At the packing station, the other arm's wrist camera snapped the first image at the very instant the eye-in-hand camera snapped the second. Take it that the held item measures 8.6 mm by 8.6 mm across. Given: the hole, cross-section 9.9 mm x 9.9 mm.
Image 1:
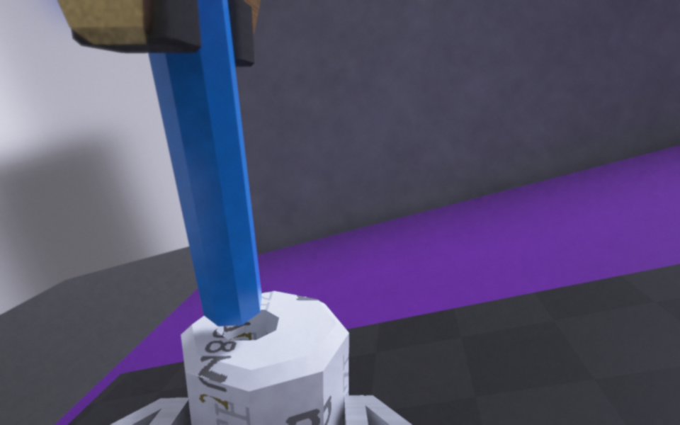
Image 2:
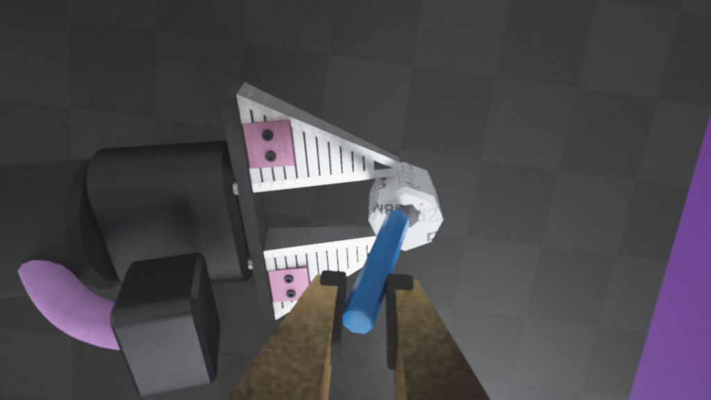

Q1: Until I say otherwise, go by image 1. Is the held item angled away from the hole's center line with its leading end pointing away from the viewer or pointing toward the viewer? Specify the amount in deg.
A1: 13° away
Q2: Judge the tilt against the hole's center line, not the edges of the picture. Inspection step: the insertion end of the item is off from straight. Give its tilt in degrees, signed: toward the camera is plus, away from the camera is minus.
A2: -13°
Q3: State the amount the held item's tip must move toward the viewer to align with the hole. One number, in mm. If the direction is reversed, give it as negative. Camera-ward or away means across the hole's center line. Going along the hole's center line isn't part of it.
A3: -2.9
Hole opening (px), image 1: [248, 324]
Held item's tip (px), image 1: [234, 308]
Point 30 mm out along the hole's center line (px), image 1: [236, 147]
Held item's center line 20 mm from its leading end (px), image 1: [216, 197]
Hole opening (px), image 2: [406, 216]
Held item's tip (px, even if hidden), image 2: [397, 219]
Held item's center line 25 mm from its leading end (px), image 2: [382, 258]
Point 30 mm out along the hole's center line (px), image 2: [411, 263]
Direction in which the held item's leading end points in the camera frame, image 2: [0.28, -0.47, 0.84]
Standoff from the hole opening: 4.8 mm
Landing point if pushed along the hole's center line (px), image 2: [397, 213]
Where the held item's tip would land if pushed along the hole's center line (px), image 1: [236, 334]
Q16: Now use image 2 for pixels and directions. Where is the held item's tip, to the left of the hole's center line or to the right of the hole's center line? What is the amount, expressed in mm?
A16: 3.2 mm left
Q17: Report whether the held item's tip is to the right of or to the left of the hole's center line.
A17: Left
